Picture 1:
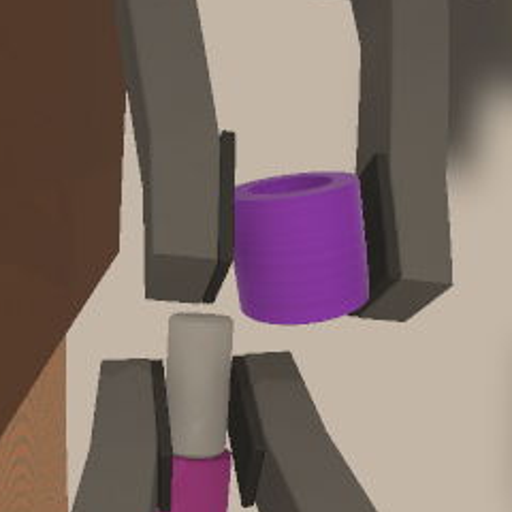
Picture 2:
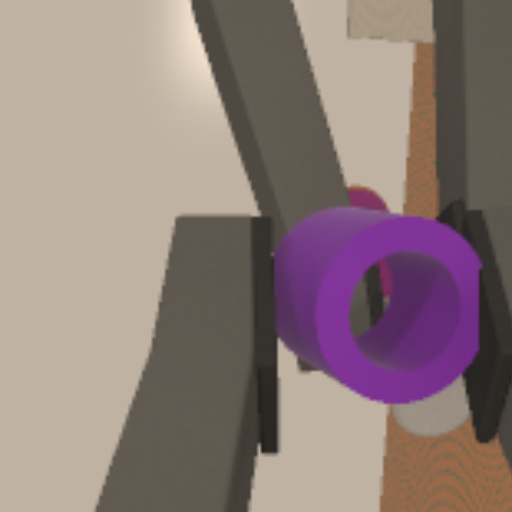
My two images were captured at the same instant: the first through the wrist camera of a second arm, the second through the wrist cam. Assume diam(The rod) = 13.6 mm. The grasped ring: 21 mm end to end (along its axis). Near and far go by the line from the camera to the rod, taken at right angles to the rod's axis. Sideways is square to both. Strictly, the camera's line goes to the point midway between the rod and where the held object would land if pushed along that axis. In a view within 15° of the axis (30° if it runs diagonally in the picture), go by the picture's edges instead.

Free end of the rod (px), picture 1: (201, 315)
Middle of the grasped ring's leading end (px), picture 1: (304, 299)
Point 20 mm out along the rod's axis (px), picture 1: (206, 219)
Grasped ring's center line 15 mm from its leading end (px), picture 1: (294, 216)
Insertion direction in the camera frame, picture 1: [-0.05, 1.00, 0.06]
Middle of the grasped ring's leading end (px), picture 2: (343, 288)
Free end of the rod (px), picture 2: (436, 403)
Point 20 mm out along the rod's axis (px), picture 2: (467, 474)
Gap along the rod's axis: 5.4 mm
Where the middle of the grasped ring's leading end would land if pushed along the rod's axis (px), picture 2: (338, 273)
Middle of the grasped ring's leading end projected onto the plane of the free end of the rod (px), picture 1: (302, 330)
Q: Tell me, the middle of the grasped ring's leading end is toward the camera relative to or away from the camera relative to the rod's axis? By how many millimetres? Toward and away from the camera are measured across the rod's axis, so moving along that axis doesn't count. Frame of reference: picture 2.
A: 27.1 mm toward
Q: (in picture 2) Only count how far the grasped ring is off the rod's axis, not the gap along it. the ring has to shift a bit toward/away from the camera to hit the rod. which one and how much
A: away, 27.1 mm
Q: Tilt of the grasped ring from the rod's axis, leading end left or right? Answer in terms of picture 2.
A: Left
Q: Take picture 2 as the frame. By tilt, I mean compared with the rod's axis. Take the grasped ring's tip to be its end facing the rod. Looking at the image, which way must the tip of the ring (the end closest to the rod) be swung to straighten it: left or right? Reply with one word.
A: right
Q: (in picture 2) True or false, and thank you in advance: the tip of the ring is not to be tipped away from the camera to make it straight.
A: True
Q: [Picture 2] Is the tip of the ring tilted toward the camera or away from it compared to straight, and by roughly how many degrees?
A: Away from the camera, 9°
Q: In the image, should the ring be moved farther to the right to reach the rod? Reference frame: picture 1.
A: No
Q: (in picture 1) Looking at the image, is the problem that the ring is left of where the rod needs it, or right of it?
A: It's right of it.
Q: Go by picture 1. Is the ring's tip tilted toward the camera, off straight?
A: No.
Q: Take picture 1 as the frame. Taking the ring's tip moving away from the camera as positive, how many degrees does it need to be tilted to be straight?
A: -17°
